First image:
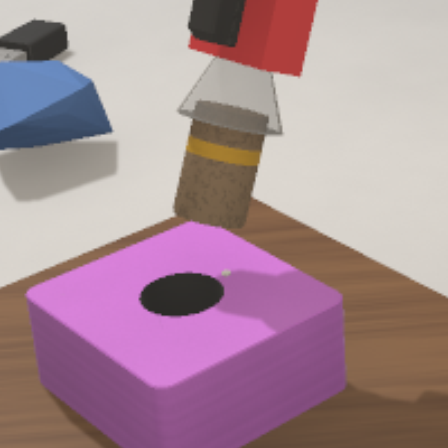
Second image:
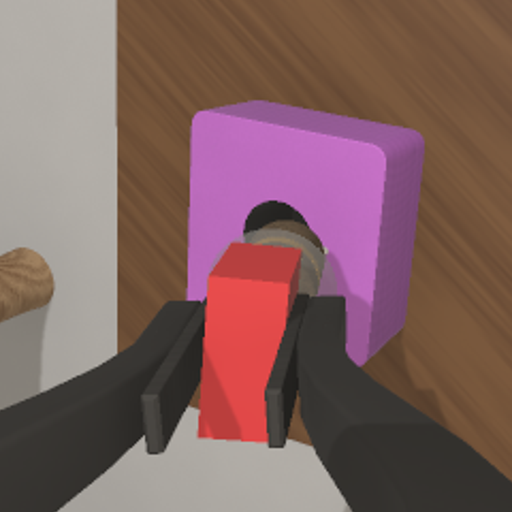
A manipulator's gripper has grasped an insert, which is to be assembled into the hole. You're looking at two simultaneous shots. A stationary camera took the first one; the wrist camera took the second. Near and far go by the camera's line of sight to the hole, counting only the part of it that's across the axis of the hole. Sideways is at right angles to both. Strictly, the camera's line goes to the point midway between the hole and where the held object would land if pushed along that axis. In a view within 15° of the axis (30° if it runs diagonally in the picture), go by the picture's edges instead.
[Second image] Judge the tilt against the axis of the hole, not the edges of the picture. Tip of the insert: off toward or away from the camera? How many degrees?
Away, 22°
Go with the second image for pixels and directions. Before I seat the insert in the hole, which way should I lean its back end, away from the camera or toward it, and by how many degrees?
Away from the camera, by 22 degrees.
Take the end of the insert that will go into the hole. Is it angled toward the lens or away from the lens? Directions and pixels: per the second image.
Away from the lens
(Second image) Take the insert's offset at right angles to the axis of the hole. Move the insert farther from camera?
Yes
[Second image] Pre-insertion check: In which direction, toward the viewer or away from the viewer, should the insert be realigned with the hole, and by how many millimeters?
Away from the viewer, 9.5 mm
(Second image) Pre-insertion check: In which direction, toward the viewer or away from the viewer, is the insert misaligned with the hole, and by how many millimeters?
Toward the viewer, 9.5 mm
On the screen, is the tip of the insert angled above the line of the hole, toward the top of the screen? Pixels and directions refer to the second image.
Yes
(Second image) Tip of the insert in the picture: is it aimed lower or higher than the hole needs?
higher
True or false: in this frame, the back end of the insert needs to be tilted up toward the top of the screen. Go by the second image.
True
